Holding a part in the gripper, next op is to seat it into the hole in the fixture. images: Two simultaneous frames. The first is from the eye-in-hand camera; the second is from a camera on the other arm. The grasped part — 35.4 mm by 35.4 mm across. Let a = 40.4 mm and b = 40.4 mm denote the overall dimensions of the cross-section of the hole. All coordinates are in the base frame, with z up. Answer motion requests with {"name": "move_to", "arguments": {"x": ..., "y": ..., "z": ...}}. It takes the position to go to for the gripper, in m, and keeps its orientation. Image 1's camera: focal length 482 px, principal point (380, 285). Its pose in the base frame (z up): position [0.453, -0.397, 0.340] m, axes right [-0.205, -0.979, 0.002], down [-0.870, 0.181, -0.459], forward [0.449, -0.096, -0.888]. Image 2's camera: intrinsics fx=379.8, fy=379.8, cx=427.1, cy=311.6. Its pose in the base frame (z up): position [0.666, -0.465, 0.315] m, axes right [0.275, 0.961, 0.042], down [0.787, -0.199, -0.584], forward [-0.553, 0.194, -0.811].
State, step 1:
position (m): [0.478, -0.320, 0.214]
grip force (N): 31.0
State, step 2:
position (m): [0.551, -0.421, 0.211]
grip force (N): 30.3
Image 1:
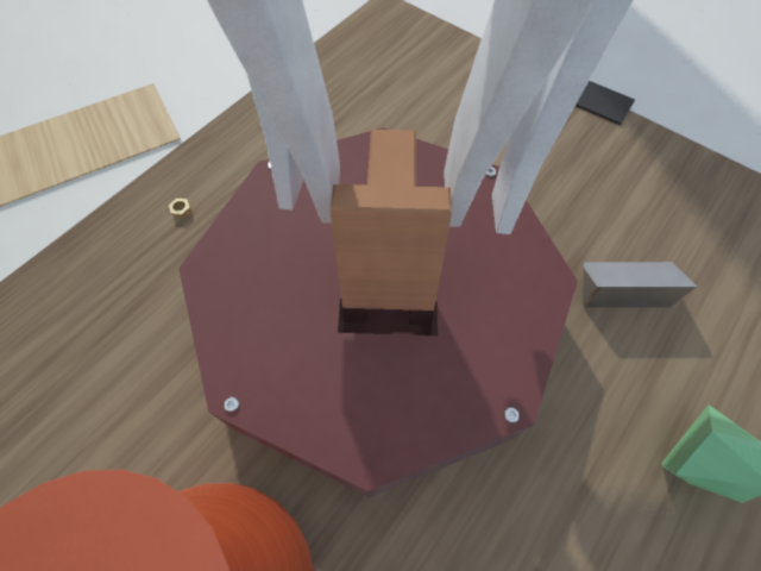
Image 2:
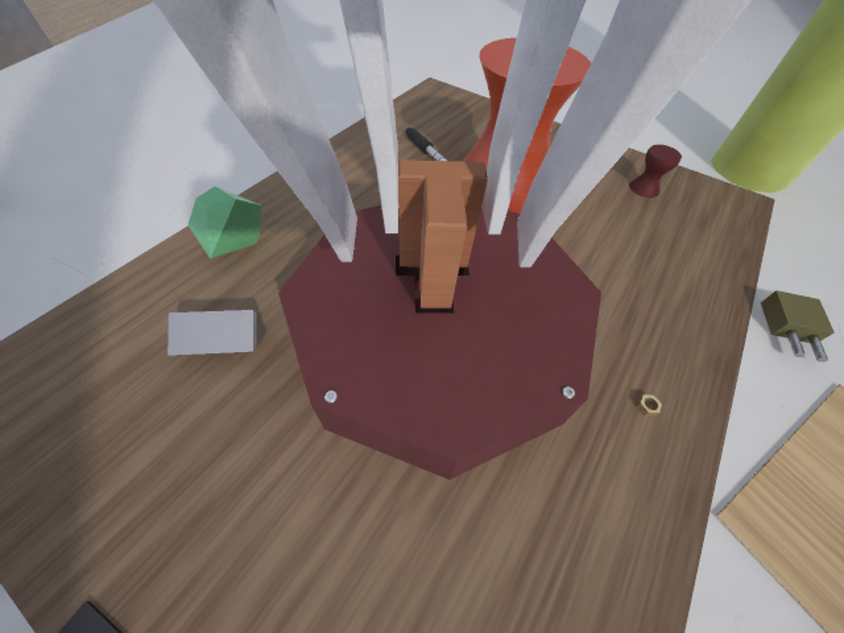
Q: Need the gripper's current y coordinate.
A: -0.421
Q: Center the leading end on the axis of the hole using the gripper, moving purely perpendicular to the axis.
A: {"name": "move_to", "arguments": {"x": 0.547, "y": -0.420, "z": 0.211}}
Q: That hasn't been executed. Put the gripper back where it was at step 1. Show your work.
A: Now at [0.551, -0.421, 0.211]
Move by [-0.073, 0.101, 0.003]
x: 0.551 - 0.073 = 0.478
y: -0.421 + 0.101 = -0.320
z: 0.211 + 0.003 = 0.214
Answer: {"name": "move_to", "arguments": {"x": 0.478, "y": -0.320, "z": 0.214}}
